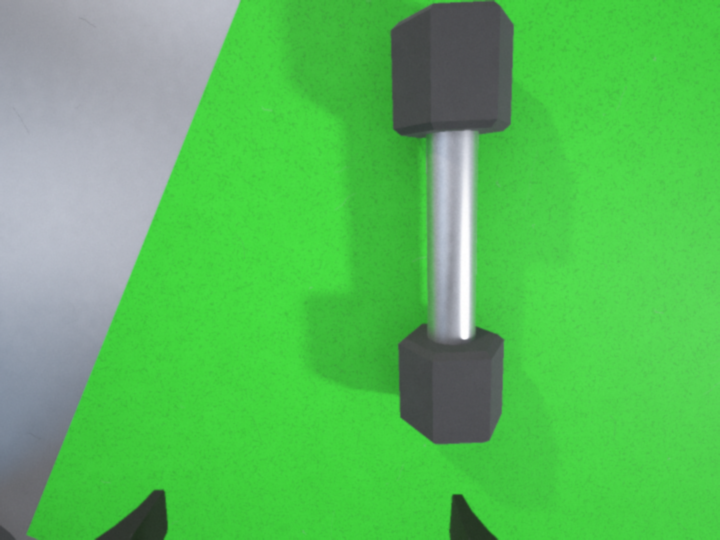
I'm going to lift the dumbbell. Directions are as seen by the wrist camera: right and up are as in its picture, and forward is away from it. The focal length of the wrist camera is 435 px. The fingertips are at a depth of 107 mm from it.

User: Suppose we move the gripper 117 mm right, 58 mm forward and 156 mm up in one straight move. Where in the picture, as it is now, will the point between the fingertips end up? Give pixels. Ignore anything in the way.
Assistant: (634, 15)

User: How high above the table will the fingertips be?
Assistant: 54 mm

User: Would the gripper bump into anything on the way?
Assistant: No.
